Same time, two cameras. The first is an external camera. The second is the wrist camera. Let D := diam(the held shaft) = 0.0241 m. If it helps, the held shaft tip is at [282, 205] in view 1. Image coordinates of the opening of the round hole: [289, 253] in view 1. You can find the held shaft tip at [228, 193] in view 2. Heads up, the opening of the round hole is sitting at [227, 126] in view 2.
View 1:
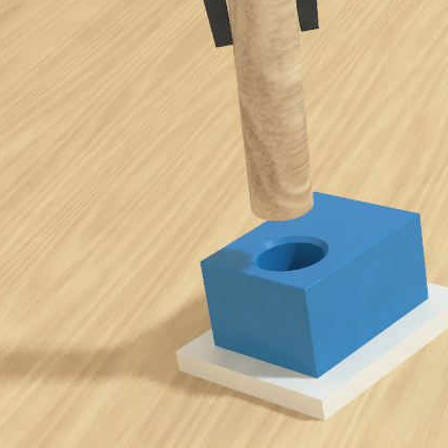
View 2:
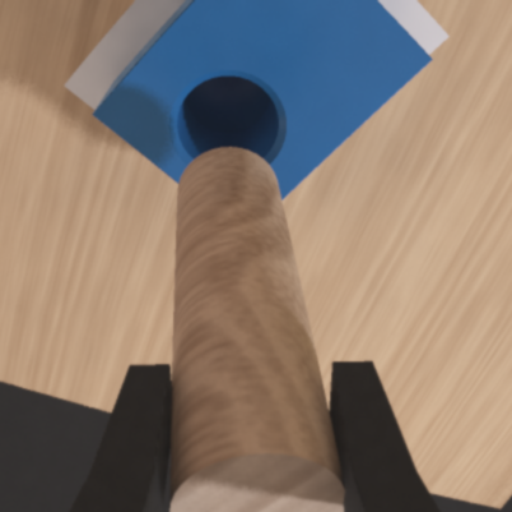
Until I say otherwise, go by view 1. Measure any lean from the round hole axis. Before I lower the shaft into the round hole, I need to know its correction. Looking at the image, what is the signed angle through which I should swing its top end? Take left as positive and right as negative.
2°
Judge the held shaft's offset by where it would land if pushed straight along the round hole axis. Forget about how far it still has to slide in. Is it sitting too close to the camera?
Yes
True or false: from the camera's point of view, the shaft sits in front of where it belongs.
True
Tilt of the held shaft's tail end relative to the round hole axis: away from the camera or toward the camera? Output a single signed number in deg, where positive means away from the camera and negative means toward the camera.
-5
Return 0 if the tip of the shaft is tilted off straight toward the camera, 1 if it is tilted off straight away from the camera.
1
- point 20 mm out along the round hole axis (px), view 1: [282, 207]
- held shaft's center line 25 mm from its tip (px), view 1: [276, 147]
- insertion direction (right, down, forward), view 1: [0.18, 0.88, 0.45]
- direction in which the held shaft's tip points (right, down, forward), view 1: [0.14, 0.84, 0.53]
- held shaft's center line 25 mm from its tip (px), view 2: [233, 248]
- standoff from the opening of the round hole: 25 mm
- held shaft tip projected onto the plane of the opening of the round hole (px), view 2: [228, 158]
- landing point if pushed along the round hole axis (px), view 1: [290, 263]
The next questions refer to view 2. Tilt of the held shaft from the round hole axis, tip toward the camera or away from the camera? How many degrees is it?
5° toward
